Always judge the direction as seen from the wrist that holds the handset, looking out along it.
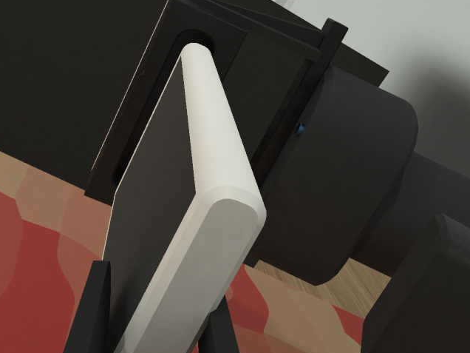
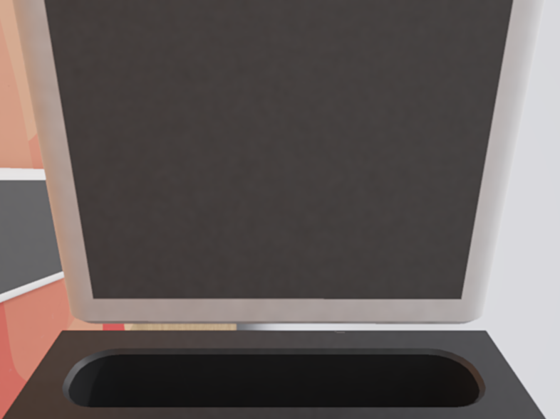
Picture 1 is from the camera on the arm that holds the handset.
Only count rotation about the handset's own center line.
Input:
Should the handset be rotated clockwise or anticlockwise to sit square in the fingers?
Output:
Anticlockwise
